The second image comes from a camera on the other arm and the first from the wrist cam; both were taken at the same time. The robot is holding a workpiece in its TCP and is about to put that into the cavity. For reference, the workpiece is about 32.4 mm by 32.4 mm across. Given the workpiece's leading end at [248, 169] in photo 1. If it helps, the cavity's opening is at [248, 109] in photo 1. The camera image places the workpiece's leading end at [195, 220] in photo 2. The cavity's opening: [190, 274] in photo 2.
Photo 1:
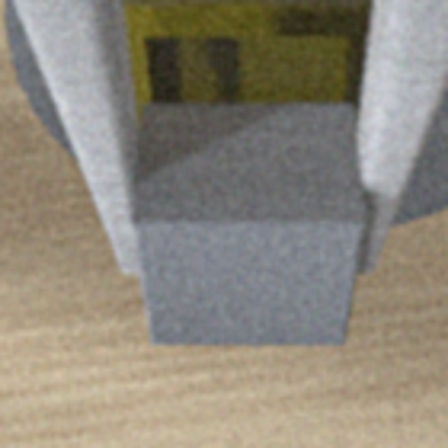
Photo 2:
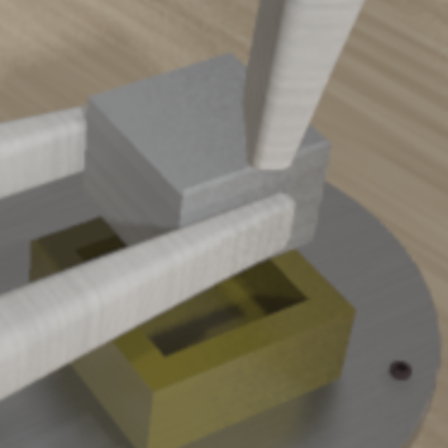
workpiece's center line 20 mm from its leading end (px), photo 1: [248, 266]
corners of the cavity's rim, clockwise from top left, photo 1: [144, 37], [352, 37], [338, 173], [158, 173]
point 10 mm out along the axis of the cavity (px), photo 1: [248, 151]
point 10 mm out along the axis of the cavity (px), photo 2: [194, 237]
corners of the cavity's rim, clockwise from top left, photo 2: [74, 249], [213, 200], [309, 299], [164, 357]
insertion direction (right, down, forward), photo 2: [-0.03, 0.75, 0.67]
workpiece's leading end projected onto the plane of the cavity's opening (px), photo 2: [188, 274]
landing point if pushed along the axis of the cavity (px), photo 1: [248, 108]
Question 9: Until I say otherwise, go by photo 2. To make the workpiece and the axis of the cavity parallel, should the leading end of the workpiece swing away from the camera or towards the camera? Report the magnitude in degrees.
0°
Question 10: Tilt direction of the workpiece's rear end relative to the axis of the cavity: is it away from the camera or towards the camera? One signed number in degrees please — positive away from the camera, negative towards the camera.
0
